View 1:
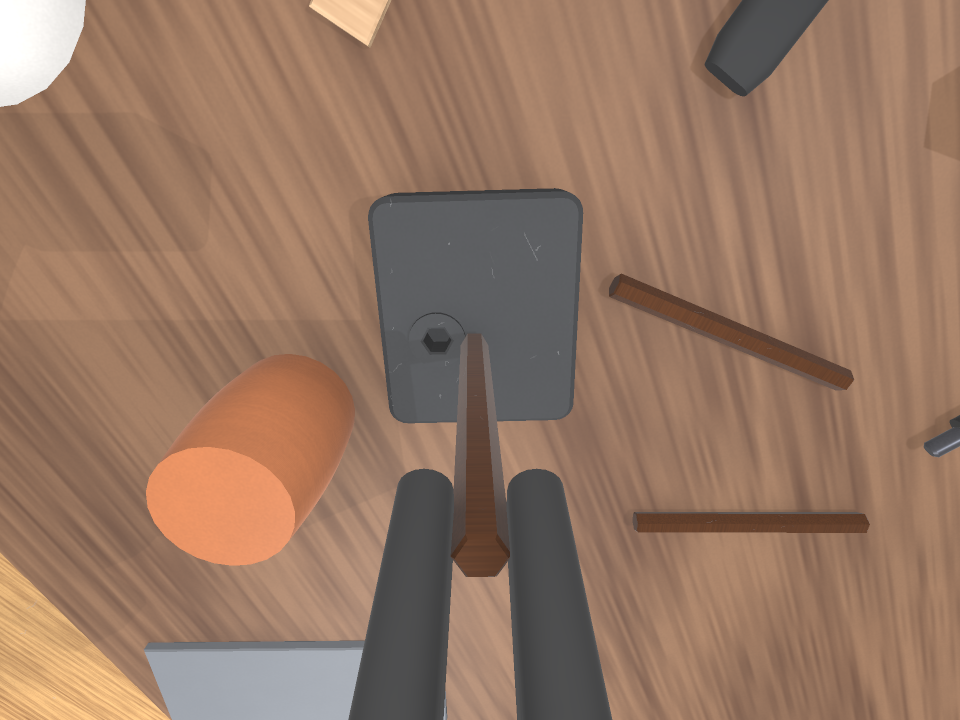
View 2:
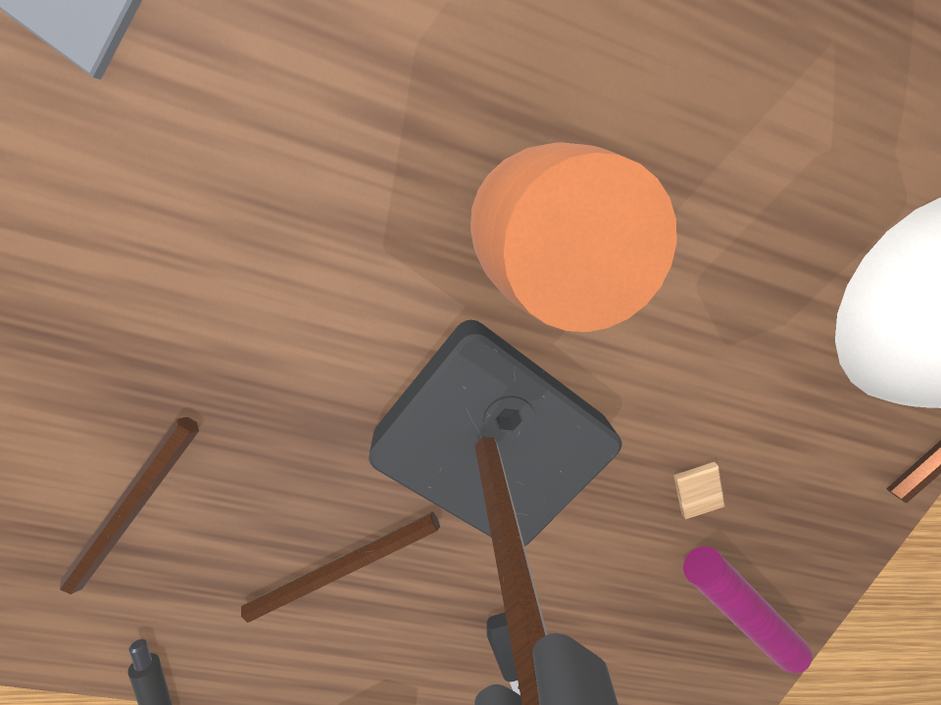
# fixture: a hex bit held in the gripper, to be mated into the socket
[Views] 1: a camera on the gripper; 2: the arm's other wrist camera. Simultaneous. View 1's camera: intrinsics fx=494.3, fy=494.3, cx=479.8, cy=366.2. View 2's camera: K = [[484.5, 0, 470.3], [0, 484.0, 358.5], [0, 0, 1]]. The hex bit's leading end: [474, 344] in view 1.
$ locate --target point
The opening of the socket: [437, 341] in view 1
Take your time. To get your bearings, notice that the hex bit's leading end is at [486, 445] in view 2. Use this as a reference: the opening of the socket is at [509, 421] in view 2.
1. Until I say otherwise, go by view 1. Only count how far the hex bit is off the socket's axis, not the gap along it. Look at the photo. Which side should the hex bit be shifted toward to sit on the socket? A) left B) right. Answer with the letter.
A
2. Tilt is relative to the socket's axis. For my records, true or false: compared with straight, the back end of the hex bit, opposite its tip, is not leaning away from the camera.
True
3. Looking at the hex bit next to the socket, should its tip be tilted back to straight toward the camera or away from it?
Its tip should be tilted back toward the camera.
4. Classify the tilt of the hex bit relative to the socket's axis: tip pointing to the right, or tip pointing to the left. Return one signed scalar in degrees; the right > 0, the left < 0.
-1
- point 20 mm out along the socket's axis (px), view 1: [429, 370]
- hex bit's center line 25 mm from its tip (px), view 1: [475, 380]
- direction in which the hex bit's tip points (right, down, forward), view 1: [-0.02, -0.36, 0.93]
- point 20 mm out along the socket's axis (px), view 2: [522, 458]
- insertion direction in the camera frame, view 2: [-0.08, -0.36, 0.93]
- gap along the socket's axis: 1.2 mm
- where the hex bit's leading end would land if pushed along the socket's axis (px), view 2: [486, 443]
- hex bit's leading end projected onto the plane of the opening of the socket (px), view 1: [474, 343]
